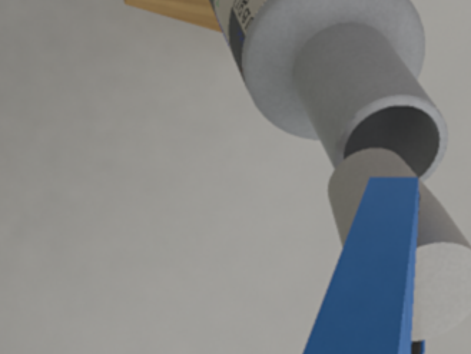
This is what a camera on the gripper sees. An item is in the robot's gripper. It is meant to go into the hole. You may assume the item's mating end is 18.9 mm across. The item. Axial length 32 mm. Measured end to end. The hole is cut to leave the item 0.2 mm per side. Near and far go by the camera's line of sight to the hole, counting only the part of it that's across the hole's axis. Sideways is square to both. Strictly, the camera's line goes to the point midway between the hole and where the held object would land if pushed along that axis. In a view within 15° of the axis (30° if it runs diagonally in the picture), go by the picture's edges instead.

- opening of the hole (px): x=392, y=149
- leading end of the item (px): x=368, y=184
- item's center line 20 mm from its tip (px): x=403, y=249
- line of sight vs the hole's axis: 38°
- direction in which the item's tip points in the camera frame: [-0.34, -0.53, 0.78]
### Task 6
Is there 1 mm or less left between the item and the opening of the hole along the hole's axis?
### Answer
no
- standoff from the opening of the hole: 6.4 mm
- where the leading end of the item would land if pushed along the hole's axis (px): x=358, y=165
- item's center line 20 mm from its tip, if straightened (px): x=403, y=249
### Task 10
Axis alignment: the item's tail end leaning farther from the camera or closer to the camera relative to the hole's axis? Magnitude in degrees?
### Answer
0°
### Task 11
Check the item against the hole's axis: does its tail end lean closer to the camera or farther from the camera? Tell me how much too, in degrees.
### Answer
0°
